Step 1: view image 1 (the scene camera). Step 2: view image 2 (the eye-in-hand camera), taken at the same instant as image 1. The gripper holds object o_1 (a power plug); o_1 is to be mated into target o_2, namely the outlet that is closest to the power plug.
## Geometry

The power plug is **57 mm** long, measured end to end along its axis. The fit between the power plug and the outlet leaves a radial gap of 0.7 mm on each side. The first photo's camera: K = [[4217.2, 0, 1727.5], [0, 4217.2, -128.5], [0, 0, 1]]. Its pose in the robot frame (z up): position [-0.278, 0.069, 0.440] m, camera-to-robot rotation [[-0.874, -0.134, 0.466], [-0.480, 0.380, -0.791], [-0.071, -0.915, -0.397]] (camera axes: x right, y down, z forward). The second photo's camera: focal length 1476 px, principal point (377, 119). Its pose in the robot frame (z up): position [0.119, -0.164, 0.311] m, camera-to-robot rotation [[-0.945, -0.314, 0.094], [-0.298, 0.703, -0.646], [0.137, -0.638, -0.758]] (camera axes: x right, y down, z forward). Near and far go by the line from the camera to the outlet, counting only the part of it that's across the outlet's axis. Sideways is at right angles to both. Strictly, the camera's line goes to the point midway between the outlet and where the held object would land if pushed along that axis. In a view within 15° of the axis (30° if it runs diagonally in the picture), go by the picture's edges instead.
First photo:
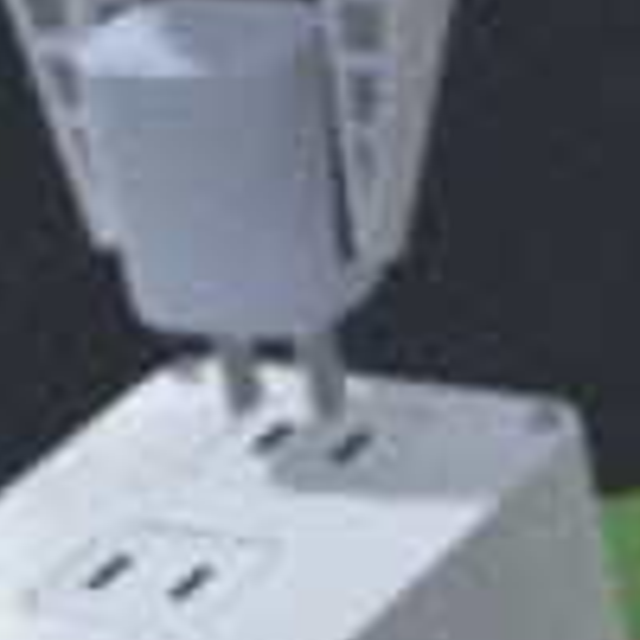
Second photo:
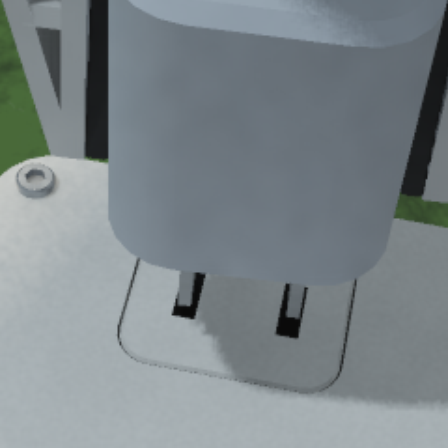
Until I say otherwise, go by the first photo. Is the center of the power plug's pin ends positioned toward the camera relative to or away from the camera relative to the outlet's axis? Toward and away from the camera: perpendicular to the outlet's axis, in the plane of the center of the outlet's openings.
toward

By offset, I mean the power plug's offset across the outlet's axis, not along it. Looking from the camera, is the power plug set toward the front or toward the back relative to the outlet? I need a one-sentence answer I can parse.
It is set toward the front.

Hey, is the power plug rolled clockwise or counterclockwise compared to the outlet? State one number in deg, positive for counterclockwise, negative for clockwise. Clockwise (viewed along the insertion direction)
5
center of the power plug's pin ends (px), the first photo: (290, 412)
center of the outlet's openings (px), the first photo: (310, 442)
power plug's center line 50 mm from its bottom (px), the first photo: (210, 77)
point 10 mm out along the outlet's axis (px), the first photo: (295, 378)
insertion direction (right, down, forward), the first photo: [0.07, 0.92, 0.40]
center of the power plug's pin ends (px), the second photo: (241, 290)
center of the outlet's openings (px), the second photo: (240, 301)
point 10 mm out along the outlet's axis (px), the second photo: (246, 254)
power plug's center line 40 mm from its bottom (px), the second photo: (268, 65)
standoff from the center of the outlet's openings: 6.2 mm
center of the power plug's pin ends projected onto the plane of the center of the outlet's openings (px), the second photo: (237, 318)
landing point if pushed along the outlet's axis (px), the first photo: (299, 452)
